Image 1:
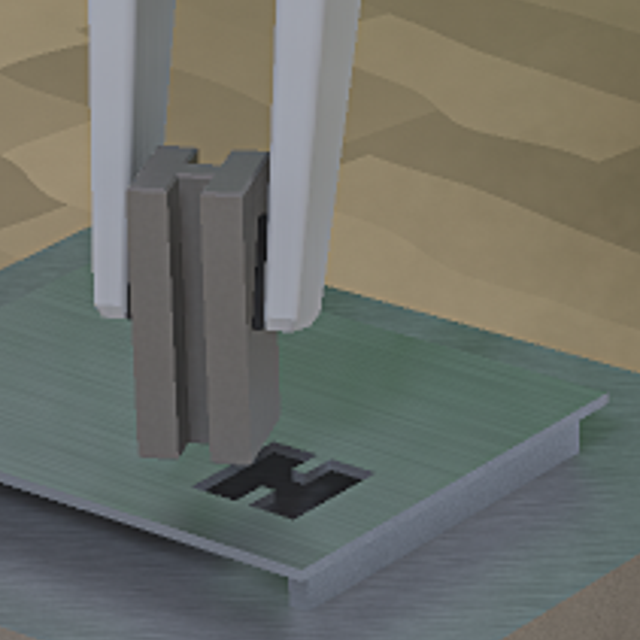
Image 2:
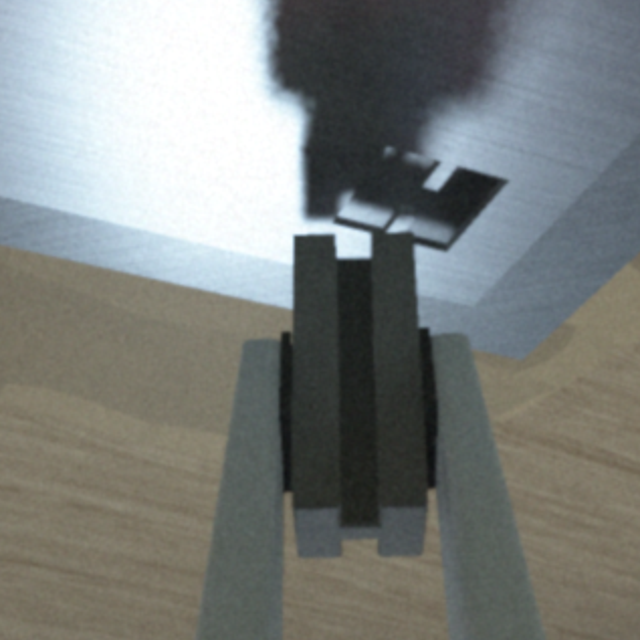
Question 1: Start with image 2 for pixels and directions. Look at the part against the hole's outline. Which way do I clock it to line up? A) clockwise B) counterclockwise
A
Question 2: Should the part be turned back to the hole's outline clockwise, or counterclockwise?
clockwise
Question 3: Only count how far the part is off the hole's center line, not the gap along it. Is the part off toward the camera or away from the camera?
away from the camera
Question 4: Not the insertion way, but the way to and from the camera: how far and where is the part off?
3 mm too far from the camera
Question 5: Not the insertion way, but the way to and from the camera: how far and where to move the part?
3 mm closer to the camera
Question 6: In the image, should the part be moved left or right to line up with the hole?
Right
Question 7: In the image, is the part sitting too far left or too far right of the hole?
Left
